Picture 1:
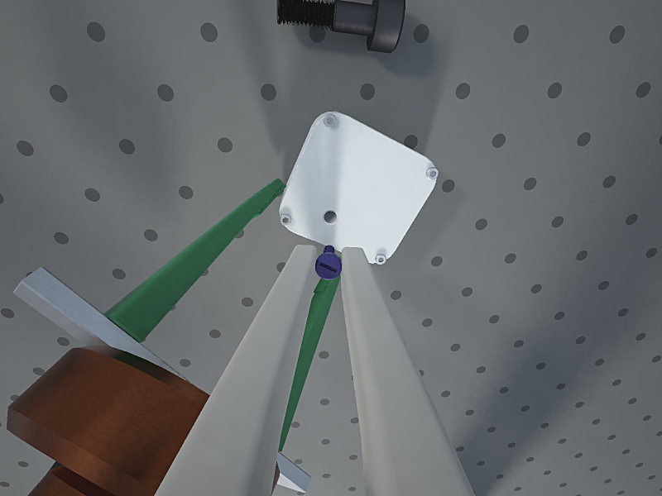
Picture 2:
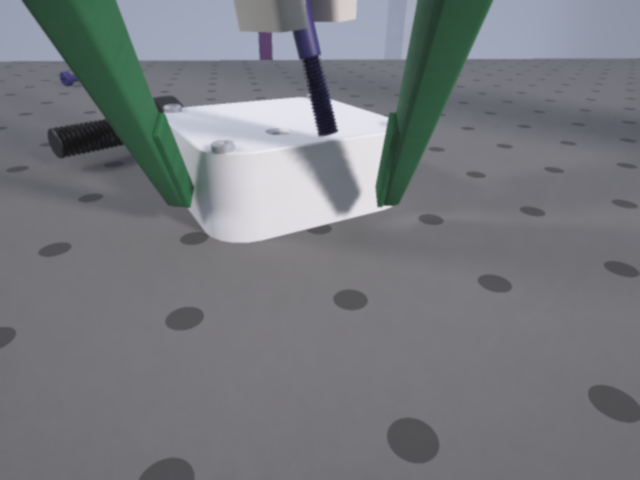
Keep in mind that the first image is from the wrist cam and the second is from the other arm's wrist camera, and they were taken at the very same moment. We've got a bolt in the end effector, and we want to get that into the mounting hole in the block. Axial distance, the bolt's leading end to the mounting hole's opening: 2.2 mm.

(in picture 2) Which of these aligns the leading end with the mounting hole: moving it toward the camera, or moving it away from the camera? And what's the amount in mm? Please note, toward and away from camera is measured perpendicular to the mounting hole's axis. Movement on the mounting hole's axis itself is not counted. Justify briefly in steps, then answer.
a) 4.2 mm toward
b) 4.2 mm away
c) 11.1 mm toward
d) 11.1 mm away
Picture 2: leading end at [328, 133], mounting hole at [279, 131]
Picture 1: leading end at [329, 250], mounting hole at [330, 217]
Let g be the gap along the axis, d the offset away from picture 2's camera, and s the offset to the right in picture 2
s ≈ 13.9 mm
In picture 2 it looks -0.7 mm out along the axis: 0.97 g + 0.24 d - 0.01 s = -0.7
In picture 1 it looks -4.3 mm across the axis (right is positive): 0.91 d + 0.42 s = -4.3
Solving: g = 2.2 mm, d = -11.1 mm
So: d

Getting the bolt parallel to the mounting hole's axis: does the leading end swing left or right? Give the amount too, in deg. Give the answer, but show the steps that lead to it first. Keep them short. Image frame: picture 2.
Leading end at [328, 133]
20 mm back along its center line: [310, 56]
If it were straight, that would be at [330, 54]
The difference has a component of 19.8 px left
At about 3.95 px/mm, that's 19.8 / 3.95 = 5.0 mm
Its back end leans asin(5.0 / 20) = 14° that way, so its leading end points right
So: left, 14 degrees

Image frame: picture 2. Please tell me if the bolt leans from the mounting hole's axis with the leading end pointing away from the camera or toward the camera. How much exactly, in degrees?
toward, 5 degrees

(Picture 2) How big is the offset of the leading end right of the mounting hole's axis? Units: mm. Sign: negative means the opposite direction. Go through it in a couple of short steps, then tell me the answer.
Leading end at [328, 133], mounting hole at [279, 131]
Gap along the axis ≈ 2.2 mm
Pushed straight in, it lands at [328, 141]
Its miss has a component of 48.3 px right
Scale that way ≈ 3.49 px/mm
Offset = 48.3 / 3.49 = 13.8 mm
So: 13.8
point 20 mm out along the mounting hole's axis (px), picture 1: [333, 232]
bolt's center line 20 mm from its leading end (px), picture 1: [328, 258]
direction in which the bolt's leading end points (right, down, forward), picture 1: [0.01, -0.18, 0.98]
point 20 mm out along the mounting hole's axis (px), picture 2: [277, 58]
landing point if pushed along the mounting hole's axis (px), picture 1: [328, 248]

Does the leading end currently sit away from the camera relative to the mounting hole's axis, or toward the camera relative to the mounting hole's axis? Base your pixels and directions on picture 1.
away

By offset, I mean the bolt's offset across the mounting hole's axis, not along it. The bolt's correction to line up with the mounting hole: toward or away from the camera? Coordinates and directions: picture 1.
Toward

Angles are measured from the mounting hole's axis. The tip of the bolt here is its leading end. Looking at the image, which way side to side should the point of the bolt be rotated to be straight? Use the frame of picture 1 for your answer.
Left

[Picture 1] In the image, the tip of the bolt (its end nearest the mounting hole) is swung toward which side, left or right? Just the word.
right
